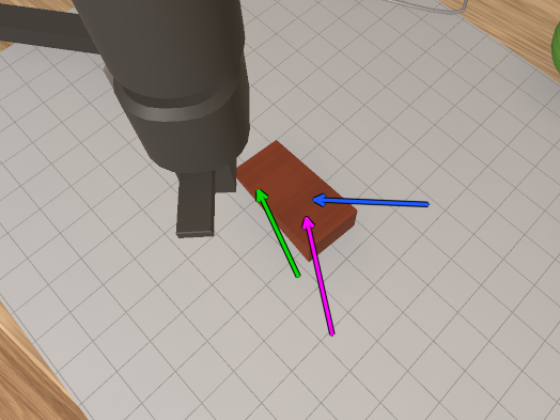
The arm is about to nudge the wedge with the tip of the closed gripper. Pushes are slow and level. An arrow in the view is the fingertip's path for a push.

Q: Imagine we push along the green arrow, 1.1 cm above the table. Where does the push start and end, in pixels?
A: From (298, 275) to (258, 191)

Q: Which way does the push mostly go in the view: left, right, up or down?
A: up

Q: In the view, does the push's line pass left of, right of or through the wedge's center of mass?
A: Left of it

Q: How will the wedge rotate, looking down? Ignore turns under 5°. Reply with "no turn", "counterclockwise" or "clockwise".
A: clockwise
